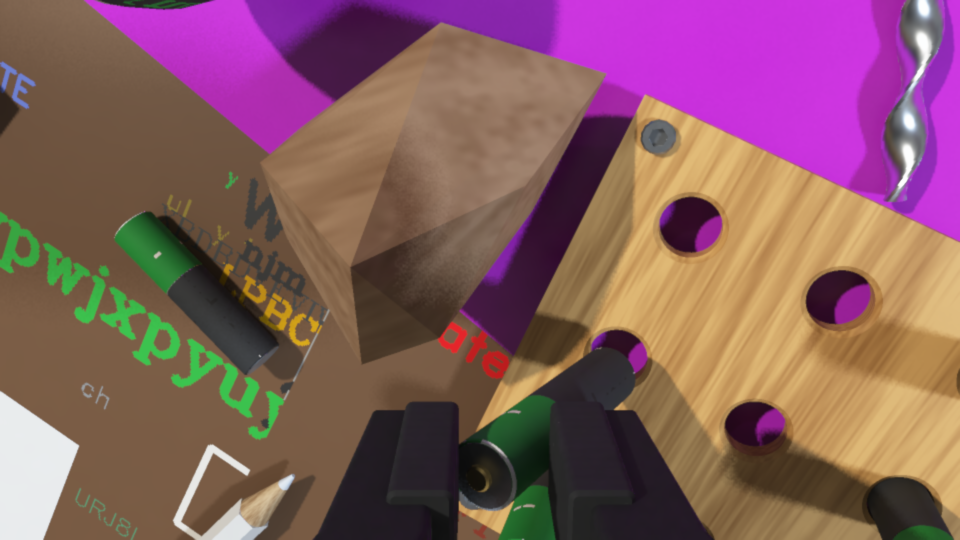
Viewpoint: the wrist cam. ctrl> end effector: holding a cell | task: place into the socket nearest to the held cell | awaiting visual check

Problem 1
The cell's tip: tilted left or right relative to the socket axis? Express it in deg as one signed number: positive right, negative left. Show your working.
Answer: Tip at (609, 374)
30 mm back along its center line: (530, 436)
If it were straight, that would be at (587, 451)
The difference has a component of 59.2 px left
At about 6.81 px/mm, that's 59.2 / 6.81 = 8.7 mm
Its back end leans asin(8.7 / 30) = 17° that way, so its tip points right
Answer: 17
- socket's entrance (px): (617, 358)
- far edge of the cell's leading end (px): (602, 398)
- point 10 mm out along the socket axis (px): (612, 378)
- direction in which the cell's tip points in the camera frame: [0.53, -0.20, 0.82]
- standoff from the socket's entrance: 8.4 mm
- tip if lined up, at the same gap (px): (613, 375)
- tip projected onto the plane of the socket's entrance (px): (613, 358)
